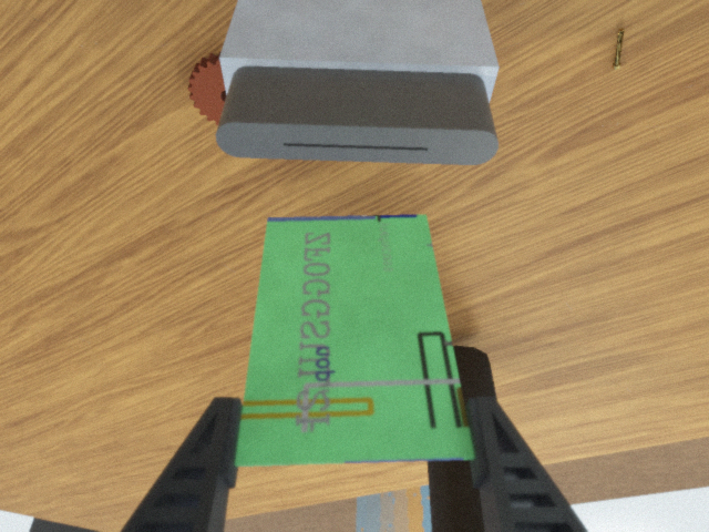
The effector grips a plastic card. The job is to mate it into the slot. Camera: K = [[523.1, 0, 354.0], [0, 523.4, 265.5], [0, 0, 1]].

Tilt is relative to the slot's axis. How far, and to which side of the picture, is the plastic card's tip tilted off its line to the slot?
3° to the left

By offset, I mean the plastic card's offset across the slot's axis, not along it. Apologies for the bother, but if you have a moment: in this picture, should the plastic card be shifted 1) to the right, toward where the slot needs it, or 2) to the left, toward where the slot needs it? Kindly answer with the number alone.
1

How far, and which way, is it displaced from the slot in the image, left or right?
2.3 mm left

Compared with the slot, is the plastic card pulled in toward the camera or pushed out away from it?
Pushed out

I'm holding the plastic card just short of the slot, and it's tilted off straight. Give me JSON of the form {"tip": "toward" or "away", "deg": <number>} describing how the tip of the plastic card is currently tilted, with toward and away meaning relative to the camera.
{"tip": "away", "deg": 7}

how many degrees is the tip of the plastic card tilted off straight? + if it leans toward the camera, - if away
-7°

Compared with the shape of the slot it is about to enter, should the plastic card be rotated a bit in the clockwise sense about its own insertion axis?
Yes

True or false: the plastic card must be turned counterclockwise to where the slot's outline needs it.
False
